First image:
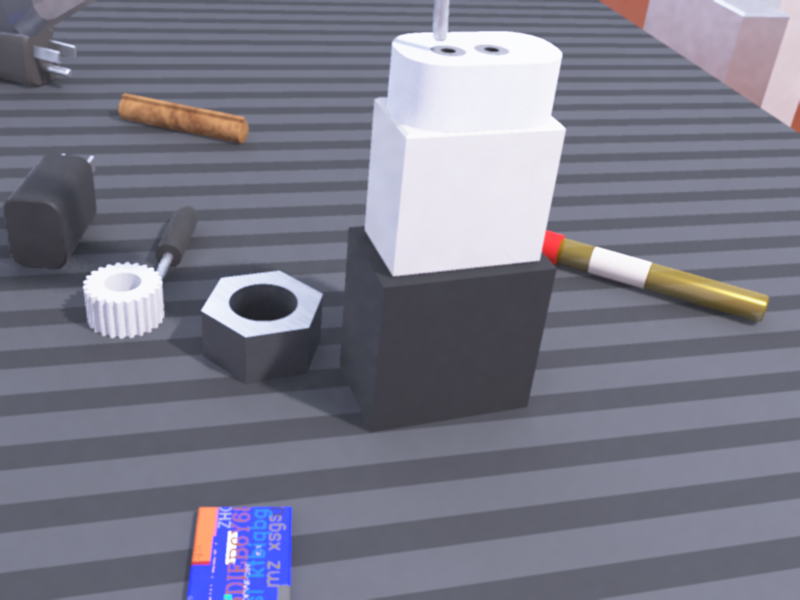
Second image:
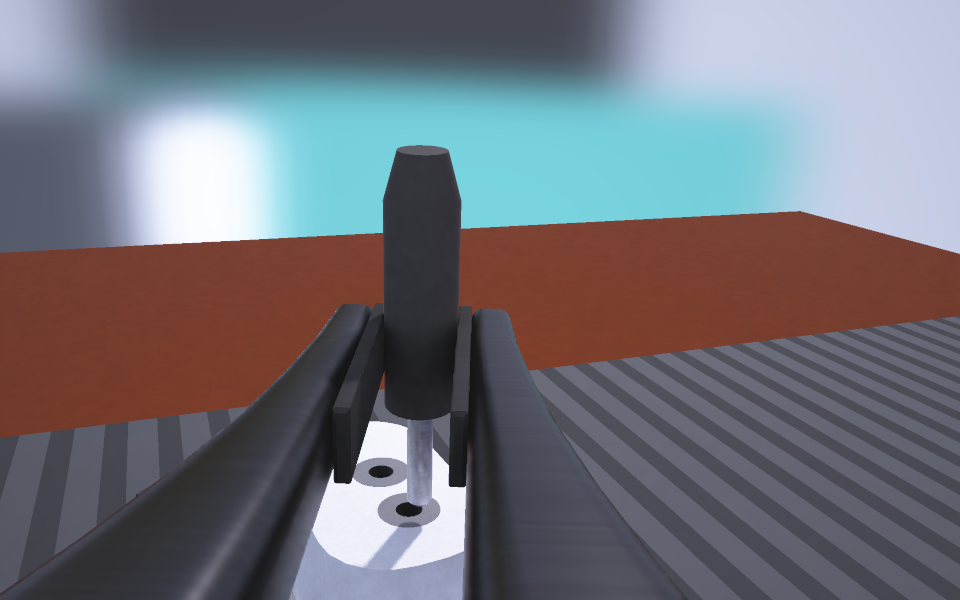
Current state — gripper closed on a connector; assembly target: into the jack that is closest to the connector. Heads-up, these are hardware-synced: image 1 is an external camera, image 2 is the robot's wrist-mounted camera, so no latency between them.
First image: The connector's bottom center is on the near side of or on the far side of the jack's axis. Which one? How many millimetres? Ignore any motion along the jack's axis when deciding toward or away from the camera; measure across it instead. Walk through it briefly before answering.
The first image: bottom at [439, 40], jack at [448, 50]
The second image: bottom at [419, 501], jack at [409, 509]
Let g be the gap along the axis, d the offset away from the first image's camera, and s the offset to the right in the first image
s ≈ -2.7 mm
In the first image it looks 2.6 mm out along the axis: 0.96 g + 0.3 d = 2.6
In the second image it looks 1.7 mm across the axis (right is positive): -1.0 d + 0.02 s = 1.7
Solving: g = 3.3 mm, d = -1.8 mm
=> 1.8 mm to the near side
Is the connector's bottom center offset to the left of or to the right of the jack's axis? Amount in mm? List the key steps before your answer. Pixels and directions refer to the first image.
Bottom at [439, 40], jack at [448, 50]
Gap along the axis ≈ 3.2 mm
Pushed straight in, it lands at [438, 51]
Its miss has a component of 9.6 px left
Scale that way ≈ 3.59 px/mm
Offset = 9.6 / 3.59 = 2.7 mm
=> 2.7 mm left
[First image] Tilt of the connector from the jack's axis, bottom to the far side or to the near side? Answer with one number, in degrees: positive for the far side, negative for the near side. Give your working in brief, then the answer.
If it were straight, the connector would be seen about 73° from end-on
It's seen about 74° from end-on
Its top leans 74 - 73 = 1° to the far side, so its bottom points to the near side
=> -1
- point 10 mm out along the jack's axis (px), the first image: [452, 14]
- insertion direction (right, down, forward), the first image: [-0.08, 0.84, 0.54]
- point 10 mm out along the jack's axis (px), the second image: [409, 455]
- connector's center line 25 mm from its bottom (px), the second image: [420, 361]
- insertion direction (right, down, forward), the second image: [-0.04, 0.95, 0.29]
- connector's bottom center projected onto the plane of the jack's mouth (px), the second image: [419, 518]
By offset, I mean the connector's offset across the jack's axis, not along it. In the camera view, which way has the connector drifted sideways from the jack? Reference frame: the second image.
To the right
